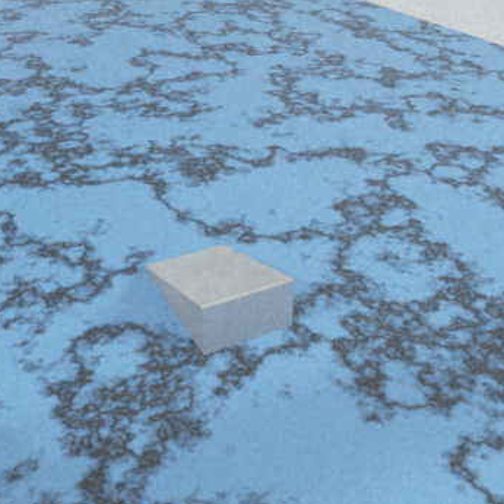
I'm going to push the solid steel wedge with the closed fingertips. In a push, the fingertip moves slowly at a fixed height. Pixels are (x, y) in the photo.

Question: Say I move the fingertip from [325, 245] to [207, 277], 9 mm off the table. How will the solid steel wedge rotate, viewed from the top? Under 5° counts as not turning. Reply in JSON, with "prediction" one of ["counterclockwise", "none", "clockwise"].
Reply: {"prediction": "counterclockwise"}
